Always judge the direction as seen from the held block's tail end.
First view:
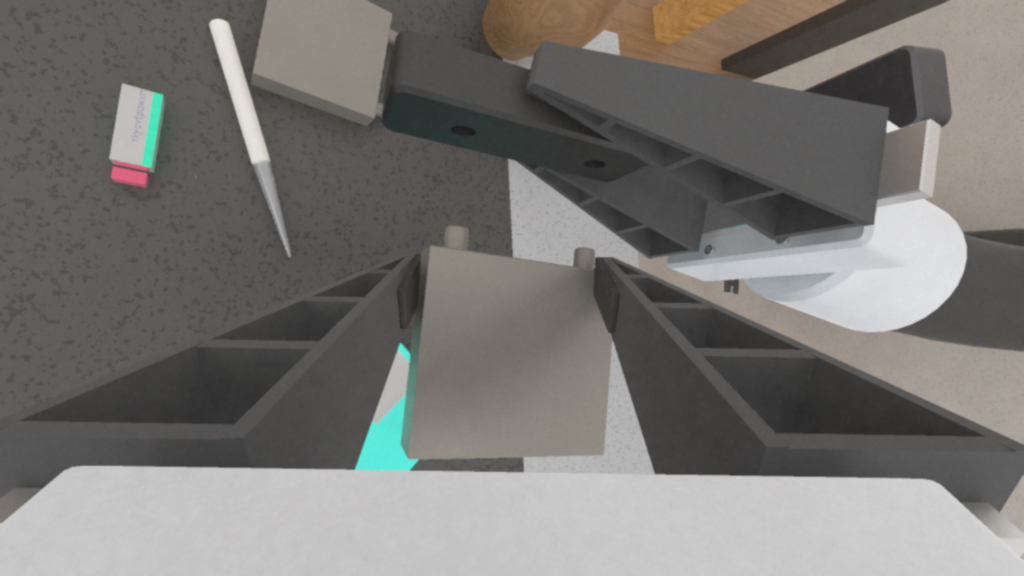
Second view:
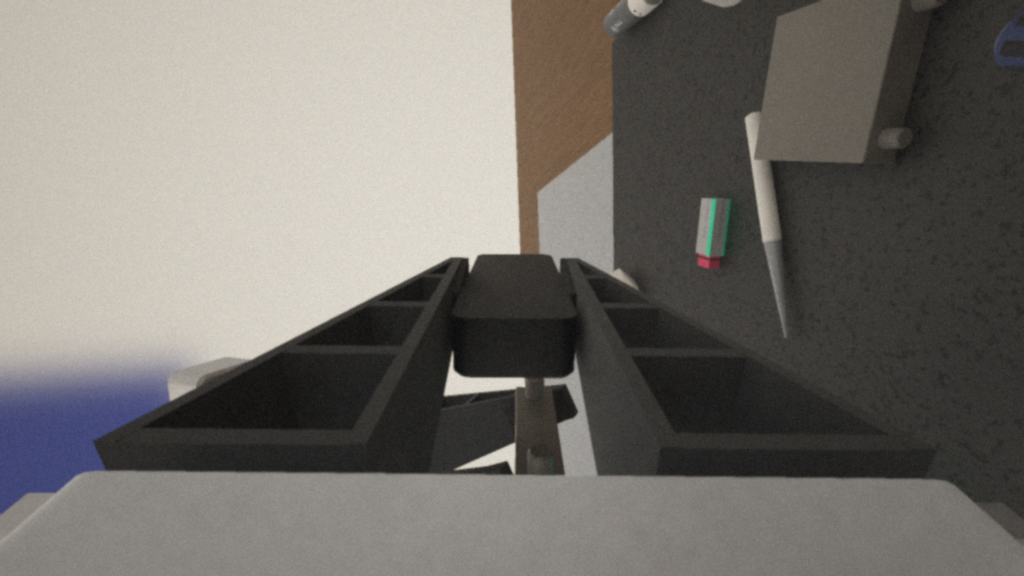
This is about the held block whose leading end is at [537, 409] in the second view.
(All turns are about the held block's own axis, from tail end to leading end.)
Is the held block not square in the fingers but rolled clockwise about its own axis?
Yes
